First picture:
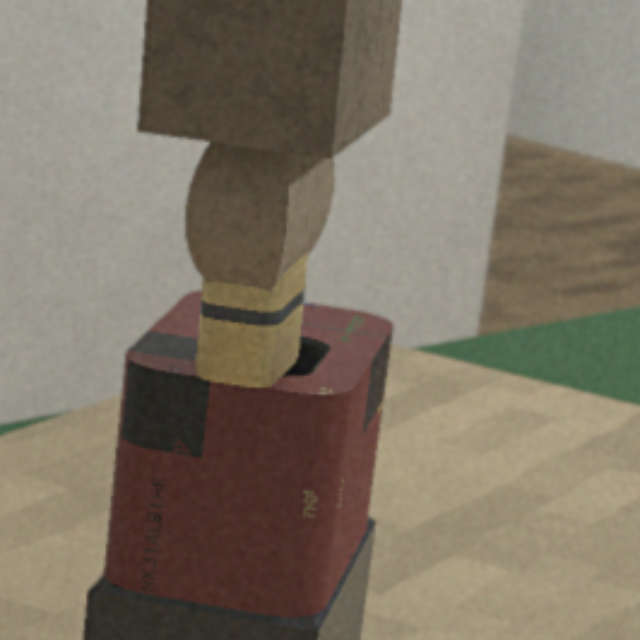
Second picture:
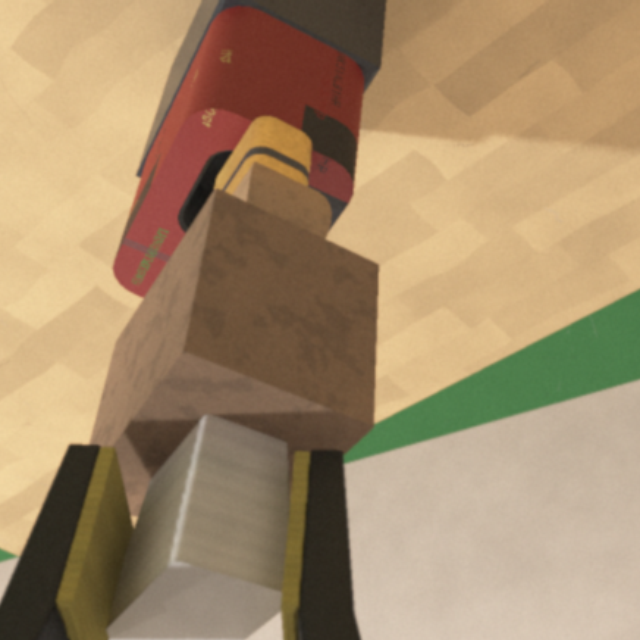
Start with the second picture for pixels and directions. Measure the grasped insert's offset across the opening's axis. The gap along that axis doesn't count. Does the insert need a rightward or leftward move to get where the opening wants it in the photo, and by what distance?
Leftward, 4.0 mm
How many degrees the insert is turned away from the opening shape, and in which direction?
3° clockwise
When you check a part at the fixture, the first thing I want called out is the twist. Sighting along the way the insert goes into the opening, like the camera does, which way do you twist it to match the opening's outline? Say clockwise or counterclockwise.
counterclockwise
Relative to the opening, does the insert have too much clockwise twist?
Yes.
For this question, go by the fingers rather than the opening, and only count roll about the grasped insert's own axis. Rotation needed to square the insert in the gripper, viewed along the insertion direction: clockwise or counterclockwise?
Counterclockwise
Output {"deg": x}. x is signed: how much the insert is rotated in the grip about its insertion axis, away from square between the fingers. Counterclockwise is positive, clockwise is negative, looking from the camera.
{"deg": -31}
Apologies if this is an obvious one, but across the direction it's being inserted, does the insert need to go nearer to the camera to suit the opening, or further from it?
further
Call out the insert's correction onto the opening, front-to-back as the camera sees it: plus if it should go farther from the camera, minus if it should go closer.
+12.2 mm
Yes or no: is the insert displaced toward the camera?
Yes
